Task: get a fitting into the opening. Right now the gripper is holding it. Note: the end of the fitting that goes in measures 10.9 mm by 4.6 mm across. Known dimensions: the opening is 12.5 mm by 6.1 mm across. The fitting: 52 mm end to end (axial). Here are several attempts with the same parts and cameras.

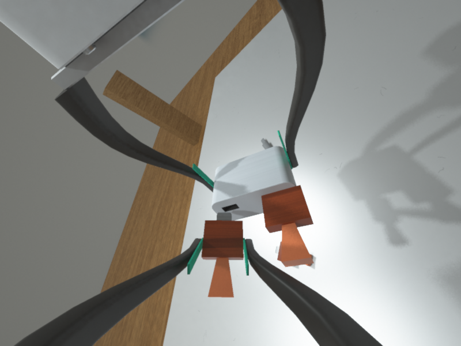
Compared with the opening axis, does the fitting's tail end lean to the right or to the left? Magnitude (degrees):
right, 1°
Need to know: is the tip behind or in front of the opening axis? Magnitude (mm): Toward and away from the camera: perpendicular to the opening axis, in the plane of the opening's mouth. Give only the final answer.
behind, 1.7 mm

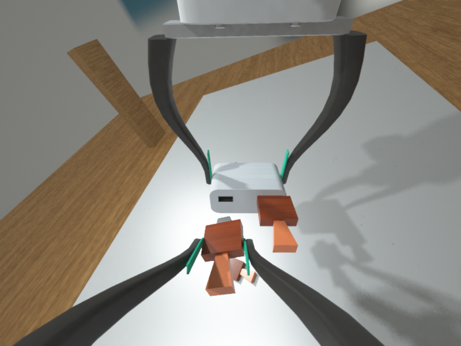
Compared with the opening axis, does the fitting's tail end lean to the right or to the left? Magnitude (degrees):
0°
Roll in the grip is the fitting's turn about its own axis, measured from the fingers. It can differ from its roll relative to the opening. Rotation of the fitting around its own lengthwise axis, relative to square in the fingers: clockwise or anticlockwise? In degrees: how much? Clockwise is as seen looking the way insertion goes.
anticlockwise, 15°
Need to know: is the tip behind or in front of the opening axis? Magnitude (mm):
behind, 4.6 mm

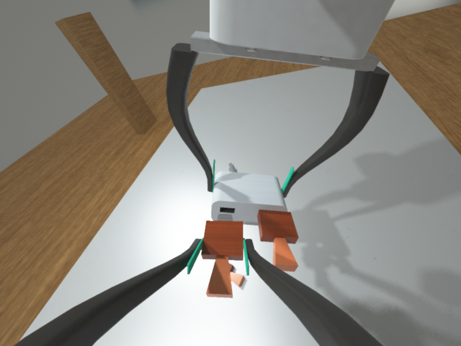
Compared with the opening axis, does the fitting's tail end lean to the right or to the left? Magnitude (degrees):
left, 1°
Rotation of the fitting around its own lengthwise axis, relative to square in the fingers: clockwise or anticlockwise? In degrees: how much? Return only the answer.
0°
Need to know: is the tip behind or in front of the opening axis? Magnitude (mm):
in front, 7.2 mm

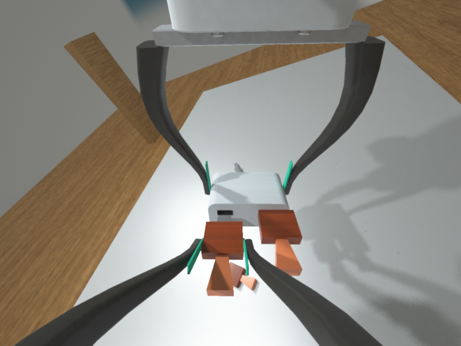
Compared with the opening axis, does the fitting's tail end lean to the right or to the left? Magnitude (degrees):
0°
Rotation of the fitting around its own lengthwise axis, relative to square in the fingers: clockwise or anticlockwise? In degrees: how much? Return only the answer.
0°
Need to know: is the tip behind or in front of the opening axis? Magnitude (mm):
0.0 mm

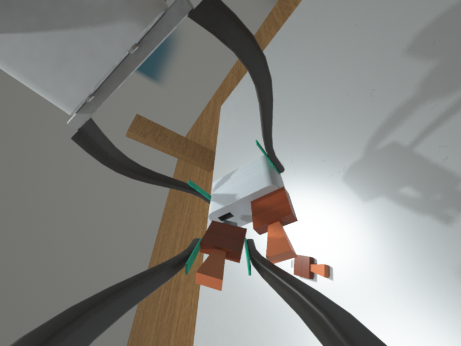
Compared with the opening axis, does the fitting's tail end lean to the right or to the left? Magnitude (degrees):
left, 12°
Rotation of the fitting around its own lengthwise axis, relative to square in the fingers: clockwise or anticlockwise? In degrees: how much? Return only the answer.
clockwise, 7°
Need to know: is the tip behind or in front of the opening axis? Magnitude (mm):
behind, 0.6 mm

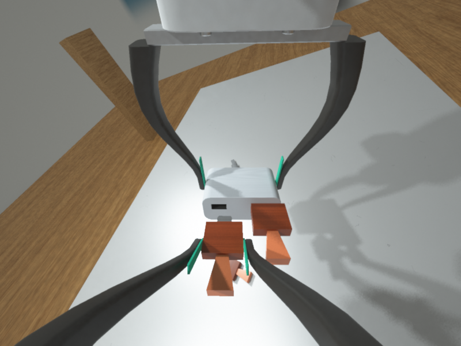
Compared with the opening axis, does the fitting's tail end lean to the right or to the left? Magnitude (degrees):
left, 1°
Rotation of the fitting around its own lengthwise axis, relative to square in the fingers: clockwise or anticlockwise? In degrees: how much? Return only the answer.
0°

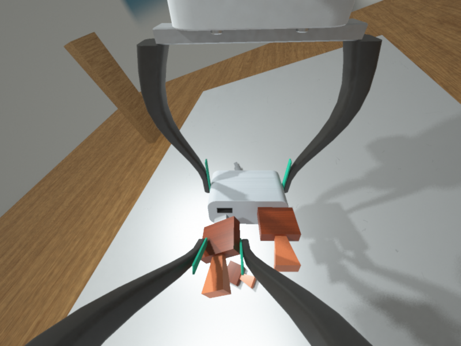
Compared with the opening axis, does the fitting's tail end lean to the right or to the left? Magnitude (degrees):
0°
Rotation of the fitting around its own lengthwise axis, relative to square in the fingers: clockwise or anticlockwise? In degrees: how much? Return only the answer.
anticlockwise, 31°

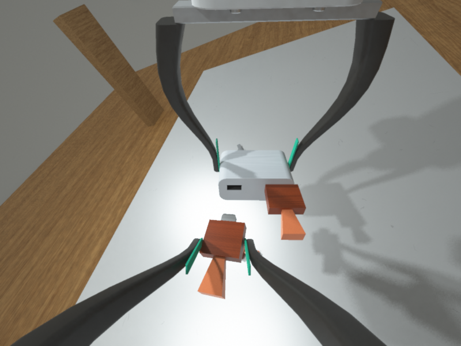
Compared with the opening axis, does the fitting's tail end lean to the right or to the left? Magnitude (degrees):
left, 10°
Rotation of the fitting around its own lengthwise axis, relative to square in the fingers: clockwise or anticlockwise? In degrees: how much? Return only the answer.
anticlockwise, 11°
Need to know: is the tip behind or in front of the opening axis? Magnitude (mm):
behind, 2.3 mm
